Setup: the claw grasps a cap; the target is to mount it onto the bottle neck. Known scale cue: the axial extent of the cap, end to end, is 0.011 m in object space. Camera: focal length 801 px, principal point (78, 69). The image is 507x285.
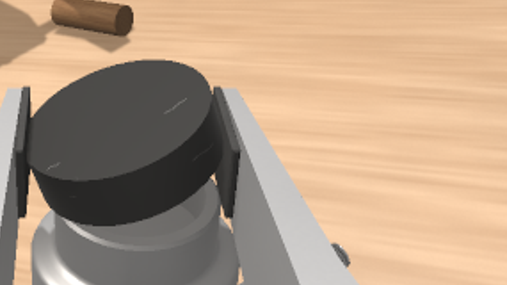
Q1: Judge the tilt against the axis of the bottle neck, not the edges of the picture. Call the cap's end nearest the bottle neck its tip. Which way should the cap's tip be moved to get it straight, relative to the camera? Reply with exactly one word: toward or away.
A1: toward
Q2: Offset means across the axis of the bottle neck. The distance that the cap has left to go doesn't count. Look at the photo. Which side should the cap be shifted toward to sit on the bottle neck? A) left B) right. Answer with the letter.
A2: B
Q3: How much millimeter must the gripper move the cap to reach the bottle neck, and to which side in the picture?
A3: 1 mm to the right
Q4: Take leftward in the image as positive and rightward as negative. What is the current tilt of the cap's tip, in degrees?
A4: -18°
